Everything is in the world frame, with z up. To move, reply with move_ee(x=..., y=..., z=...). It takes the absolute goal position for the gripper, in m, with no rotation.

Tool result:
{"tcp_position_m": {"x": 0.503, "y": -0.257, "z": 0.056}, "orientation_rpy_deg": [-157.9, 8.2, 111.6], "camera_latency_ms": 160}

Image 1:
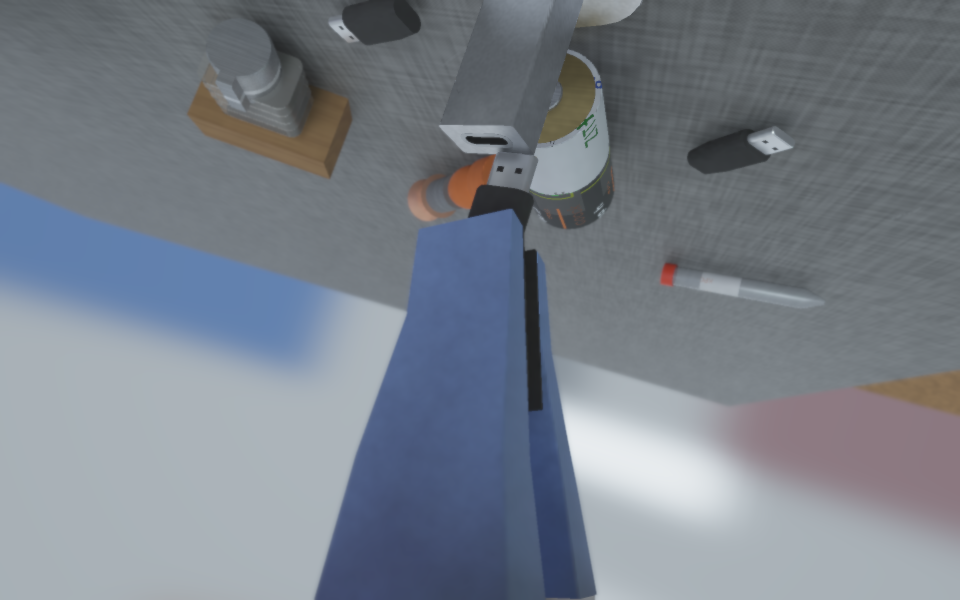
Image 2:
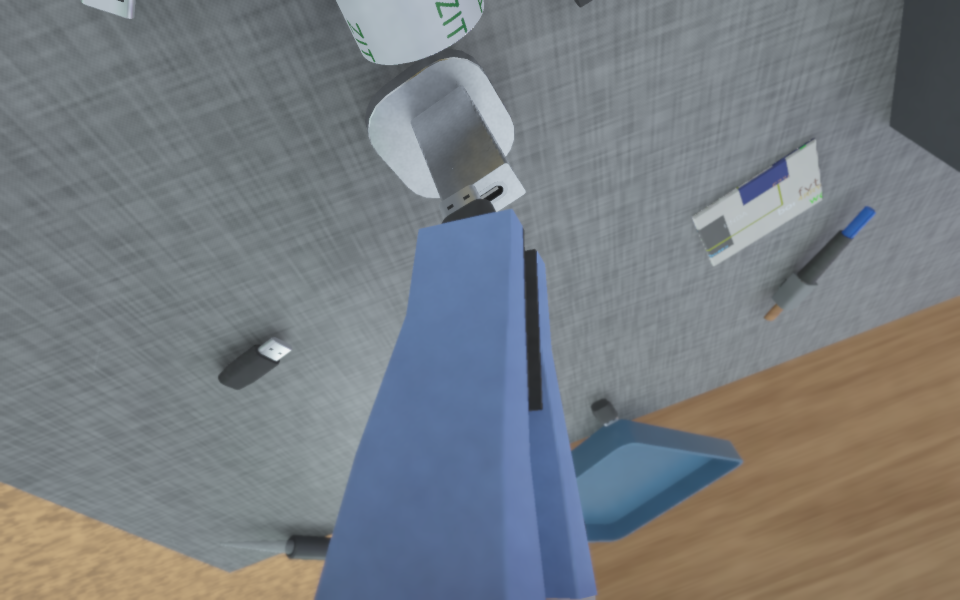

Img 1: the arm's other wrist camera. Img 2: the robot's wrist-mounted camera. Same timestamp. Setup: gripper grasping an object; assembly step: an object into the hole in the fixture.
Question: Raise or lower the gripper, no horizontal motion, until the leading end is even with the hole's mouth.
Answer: move_ee(x=0.503, y=-0.257, z=0.056)
